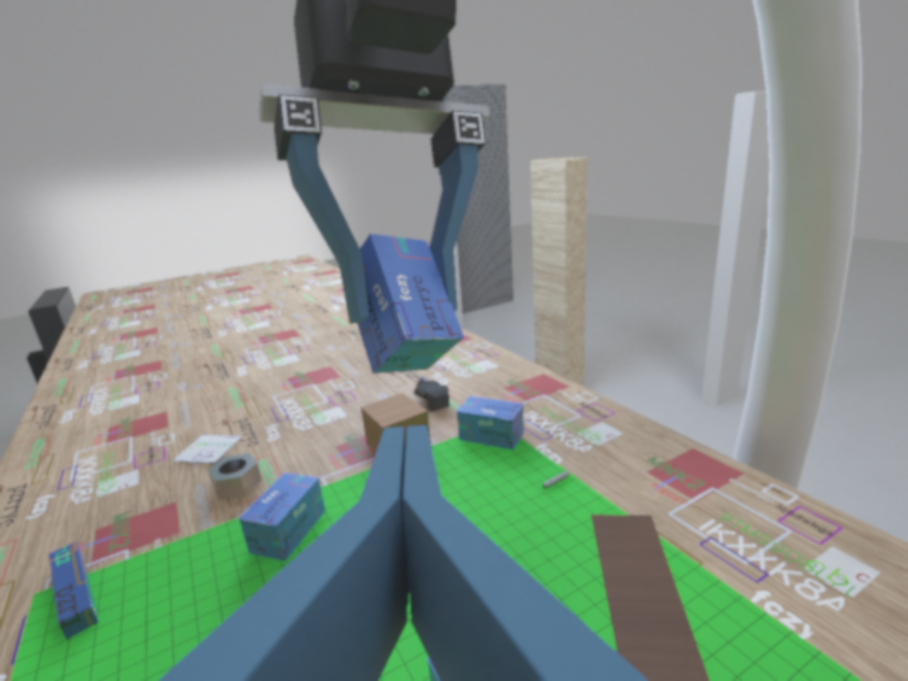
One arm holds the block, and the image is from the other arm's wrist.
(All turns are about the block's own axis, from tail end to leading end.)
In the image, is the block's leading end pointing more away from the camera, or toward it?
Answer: toward
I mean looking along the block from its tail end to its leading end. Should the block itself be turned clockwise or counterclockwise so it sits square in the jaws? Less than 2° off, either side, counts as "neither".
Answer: clockwise
